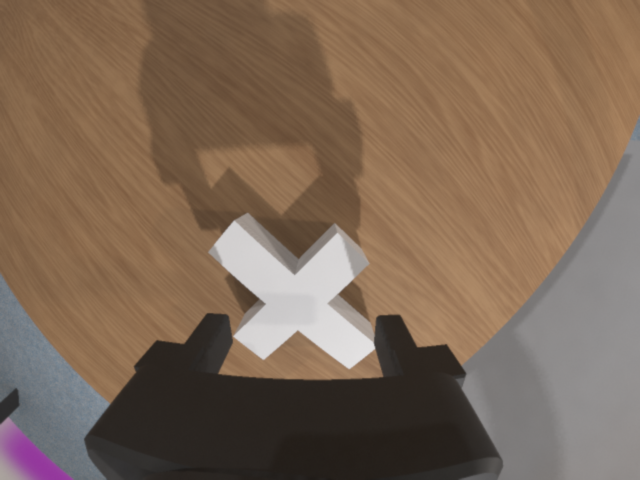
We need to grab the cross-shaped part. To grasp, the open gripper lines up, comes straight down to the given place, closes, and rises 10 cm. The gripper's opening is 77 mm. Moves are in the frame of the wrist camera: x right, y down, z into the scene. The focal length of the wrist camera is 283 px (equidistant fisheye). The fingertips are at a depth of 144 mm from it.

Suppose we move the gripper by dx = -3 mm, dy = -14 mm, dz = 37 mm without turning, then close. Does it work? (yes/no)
yes

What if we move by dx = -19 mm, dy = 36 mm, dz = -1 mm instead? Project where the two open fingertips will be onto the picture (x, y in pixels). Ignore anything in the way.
[205, 382] and [337, 389]

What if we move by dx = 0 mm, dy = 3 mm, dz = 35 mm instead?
[247, 316] and [364, 316]
